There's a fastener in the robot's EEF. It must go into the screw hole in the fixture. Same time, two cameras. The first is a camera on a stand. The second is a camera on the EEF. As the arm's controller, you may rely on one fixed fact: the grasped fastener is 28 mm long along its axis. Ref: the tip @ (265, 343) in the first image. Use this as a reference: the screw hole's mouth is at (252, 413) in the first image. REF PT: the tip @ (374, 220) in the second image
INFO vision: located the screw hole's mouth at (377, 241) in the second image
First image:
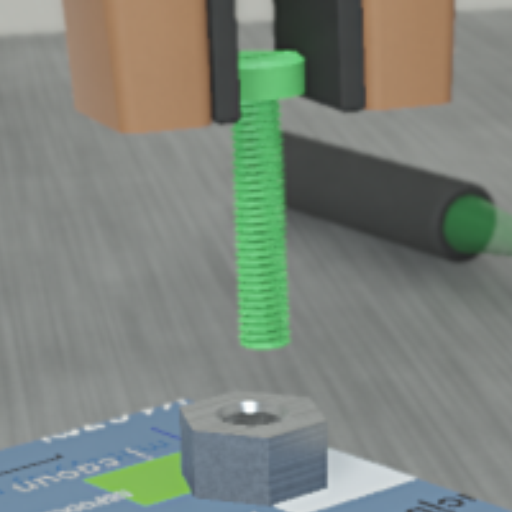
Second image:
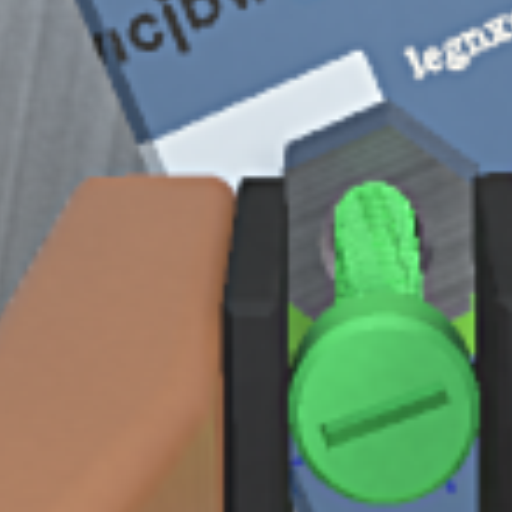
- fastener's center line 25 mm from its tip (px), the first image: (254, 88)
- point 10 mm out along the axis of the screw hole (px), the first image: (250, 316)
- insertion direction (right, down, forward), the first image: [0.05, 0.97, 0.22]
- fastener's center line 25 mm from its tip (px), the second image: (383, 388)
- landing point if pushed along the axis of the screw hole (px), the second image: (372, 183)
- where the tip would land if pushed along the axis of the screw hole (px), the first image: (266, 424)
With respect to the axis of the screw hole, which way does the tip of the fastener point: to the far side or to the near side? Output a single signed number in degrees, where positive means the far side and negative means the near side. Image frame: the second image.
-3
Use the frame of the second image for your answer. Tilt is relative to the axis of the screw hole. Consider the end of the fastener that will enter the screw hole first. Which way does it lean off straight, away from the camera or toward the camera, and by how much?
Toward the camera, 3°
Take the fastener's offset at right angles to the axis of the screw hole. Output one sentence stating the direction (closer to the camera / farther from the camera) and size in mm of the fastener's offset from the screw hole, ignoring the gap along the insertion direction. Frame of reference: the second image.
The fastener is 3.8 mm closer to the camera.
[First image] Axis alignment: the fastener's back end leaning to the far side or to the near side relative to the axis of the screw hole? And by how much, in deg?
far side, 2 deg
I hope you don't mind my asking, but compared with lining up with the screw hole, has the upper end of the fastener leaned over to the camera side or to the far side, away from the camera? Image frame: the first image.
Far side
